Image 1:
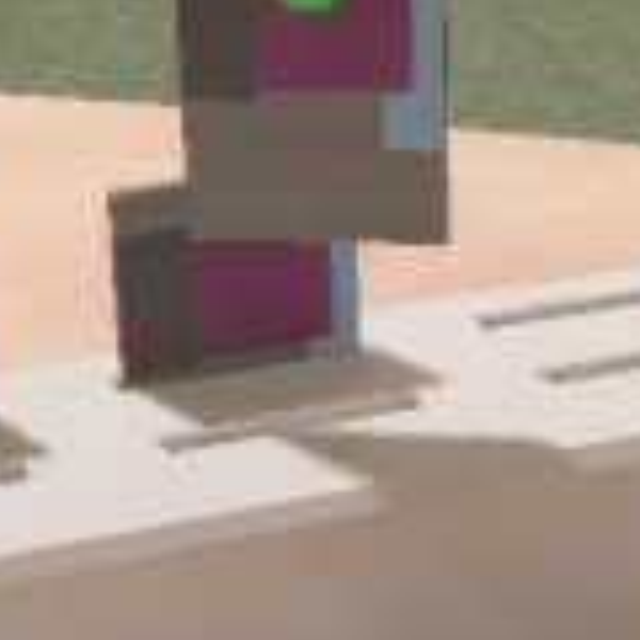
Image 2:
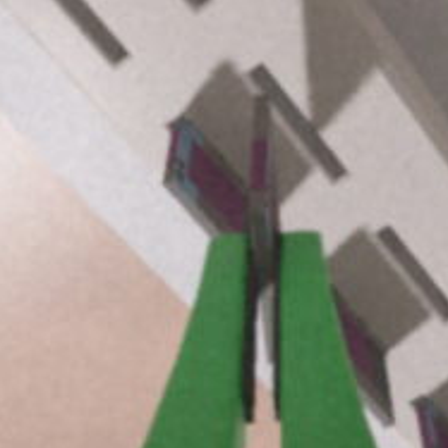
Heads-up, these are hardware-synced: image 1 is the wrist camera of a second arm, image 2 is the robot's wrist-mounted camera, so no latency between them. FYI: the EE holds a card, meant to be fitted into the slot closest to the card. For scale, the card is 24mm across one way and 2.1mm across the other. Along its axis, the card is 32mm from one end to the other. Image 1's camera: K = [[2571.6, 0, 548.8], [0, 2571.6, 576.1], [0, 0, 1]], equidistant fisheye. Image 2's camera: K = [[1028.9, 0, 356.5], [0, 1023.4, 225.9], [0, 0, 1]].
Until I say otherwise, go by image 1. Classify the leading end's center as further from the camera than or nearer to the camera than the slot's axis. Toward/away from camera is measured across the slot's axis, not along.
Further

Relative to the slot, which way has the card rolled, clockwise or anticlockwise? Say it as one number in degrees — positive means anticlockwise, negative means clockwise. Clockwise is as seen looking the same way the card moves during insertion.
-31

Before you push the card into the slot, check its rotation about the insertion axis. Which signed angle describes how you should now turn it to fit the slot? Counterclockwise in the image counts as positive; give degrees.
+31°
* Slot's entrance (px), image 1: [295, 421]
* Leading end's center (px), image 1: [318, 238]
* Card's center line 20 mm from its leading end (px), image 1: [310, 25]
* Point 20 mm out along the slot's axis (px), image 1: [285, 214]
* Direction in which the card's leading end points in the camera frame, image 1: [0.00, 0.90, 0.44]
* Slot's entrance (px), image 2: [300, 125]
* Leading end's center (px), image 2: [268, 165]
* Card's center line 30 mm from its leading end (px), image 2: [266, 281]
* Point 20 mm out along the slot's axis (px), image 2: [303, 187]
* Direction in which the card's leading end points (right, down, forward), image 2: [-0.06, -0.54, 0.84]
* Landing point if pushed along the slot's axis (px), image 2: [268, 117]
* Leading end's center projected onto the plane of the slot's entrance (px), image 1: [325, 401]
